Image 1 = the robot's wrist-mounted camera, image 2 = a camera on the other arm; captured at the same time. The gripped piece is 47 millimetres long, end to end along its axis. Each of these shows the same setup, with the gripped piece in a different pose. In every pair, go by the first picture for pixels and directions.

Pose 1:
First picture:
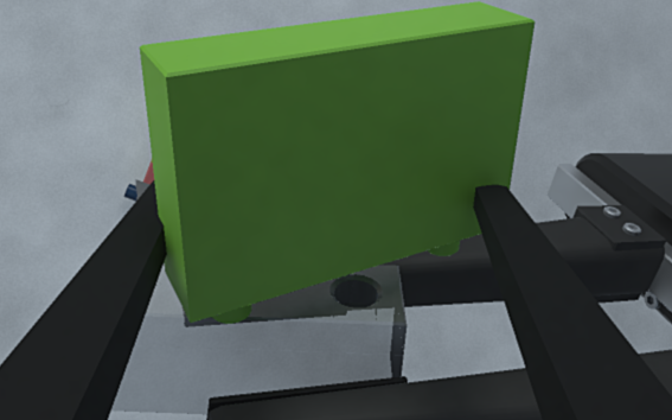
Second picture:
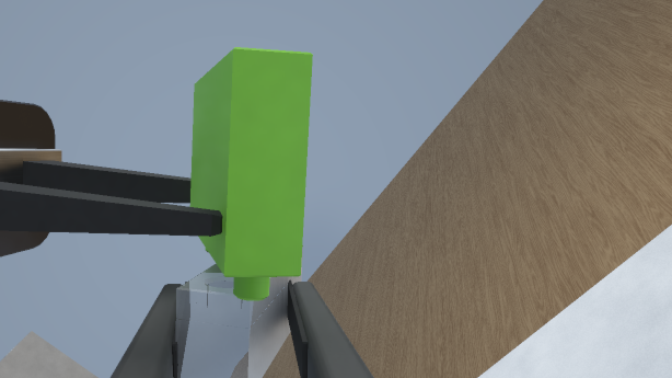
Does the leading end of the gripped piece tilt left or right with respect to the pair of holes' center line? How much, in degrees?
right, 1°

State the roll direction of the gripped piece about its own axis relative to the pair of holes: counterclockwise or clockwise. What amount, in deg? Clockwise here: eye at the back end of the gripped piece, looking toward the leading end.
counterclockwise, 28°

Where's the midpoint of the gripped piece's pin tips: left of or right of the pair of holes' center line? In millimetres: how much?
right, 19.6 mm

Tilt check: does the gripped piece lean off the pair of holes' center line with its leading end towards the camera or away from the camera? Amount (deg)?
towards, 1°

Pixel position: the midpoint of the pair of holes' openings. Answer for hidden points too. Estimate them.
(237, 286)

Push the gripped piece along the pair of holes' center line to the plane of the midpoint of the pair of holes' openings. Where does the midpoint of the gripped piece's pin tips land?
(342, 287)

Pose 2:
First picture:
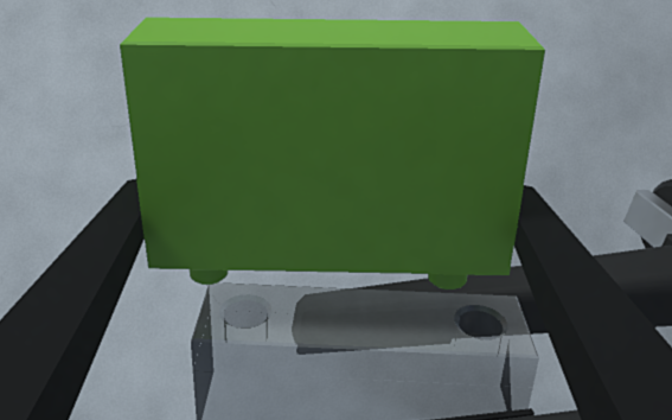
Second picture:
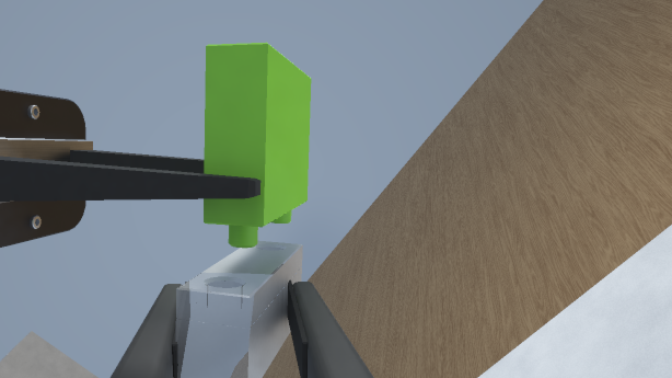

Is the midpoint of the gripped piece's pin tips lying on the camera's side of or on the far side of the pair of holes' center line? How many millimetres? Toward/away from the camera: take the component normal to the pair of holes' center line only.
far side, 1.5 mm

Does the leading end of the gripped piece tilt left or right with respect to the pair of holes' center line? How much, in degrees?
right, 1°

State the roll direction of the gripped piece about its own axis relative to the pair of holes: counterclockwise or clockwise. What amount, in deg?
counterclockwise, 1°

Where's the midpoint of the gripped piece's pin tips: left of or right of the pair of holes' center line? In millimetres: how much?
left, 6.9 mm

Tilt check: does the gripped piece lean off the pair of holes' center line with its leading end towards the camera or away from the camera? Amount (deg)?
away, 1°

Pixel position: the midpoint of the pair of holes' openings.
(362, 316)

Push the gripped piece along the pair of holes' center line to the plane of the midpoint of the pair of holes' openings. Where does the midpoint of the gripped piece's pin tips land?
(326, 308)

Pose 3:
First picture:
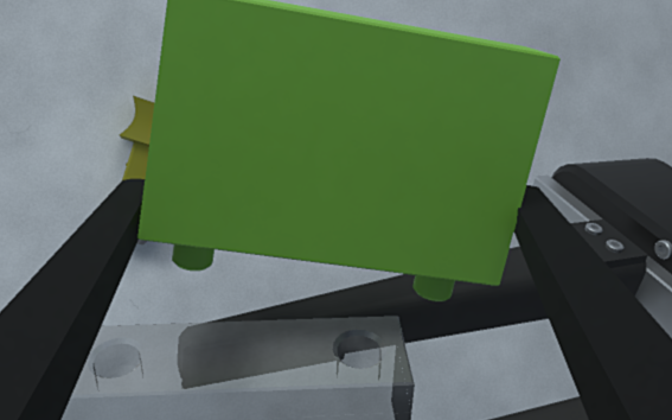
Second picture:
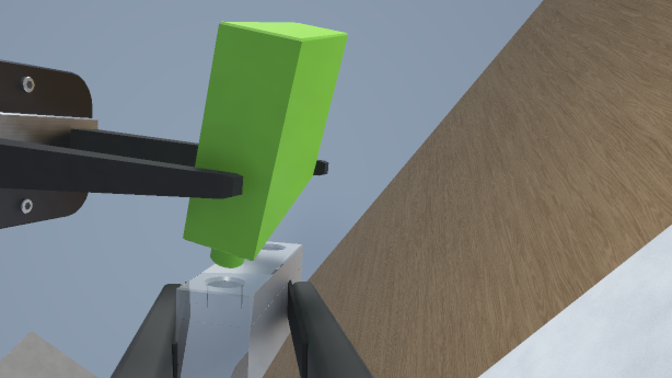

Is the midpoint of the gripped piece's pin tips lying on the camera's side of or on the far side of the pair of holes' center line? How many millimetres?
far side, 4.6 mm

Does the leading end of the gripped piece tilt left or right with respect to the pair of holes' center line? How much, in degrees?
left, 11°

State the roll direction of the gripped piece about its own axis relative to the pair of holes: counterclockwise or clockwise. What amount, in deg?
counterclockwise, 1°

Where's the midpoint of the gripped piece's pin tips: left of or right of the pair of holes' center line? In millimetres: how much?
right, 14.0 mm

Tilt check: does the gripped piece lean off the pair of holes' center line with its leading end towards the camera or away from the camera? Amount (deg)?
towards, 13°

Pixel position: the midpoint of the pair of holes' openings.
(239, 352)

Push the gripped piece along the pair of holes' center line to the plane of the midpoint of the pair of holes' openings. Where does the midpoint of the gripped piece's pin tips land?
(314, 331)
